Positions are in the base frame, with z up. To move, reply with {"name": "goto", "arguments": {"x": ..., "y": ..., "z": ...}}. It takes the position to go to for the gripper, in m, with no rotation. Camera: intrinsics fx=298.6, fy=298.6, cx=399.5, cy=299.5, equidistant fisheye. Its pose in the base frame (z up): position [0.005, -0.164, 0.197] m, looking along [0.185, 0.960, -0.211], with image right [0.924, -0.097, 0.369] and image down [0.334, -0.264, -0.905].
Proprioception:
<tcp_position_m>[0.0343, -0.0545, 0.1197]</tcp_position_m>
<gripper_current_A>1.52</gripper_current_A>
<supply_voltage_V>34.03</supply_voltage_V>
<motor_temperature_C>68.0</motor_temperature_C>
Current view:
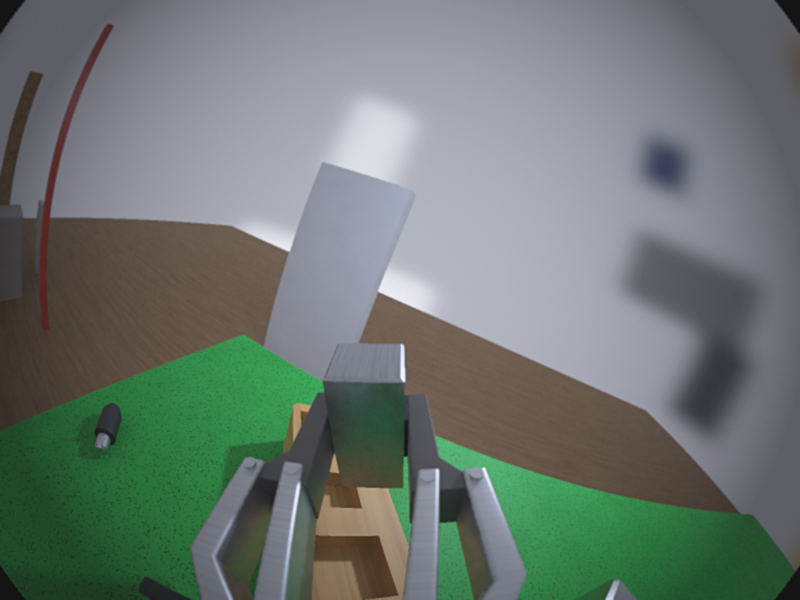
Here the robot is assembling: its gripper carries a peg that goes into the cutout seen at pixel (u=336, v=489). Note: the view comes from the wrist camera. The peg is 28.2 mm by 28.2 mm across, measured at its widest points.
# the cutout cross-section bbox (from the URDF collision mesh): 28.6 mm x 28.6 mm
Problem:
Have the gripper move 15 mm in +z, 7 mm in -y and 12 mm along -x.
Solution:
{"name": "goto", "arguments": {"x": 0.0223, "y": -0.0615, "z": 0.1347}}

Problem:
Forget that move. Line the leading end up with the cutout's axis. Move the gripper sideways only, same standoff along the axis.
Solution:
{"name": "goto", "arguments": {"x": 0.0257, "y": -0.0369, "z": 0.1197}}
